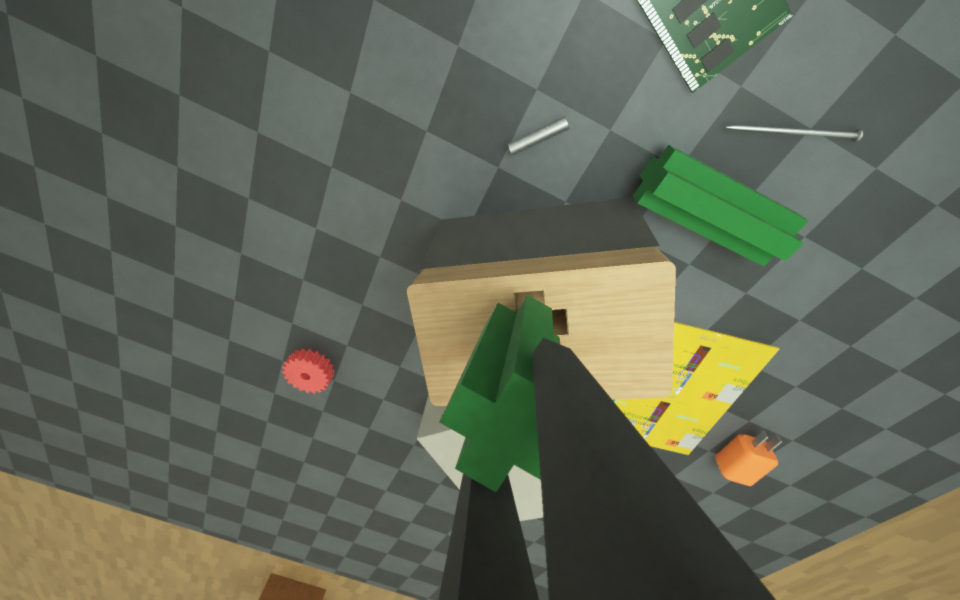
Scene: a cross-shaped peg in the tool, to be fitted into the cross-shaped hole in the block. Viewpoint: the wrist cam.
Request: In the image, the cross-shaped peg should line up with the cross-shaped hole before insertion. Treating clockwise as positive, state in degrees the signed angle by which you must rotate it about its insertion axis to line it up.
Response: -35°
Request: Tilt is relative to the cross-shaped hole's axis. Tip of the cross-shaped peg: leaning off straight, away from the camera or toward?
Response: Away
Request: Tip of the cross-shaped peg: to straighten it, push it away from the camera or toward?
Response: Toward
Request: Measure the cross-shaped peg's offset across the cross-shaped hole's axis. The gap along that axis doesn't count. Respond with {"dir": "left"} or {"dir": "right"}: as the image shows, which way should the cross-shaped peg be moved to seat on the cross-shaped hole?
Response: {"dir": "right"}
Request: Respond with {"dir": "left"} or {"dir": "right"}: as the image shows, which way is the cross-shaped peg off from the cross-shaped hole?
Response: {"dir": "left"}
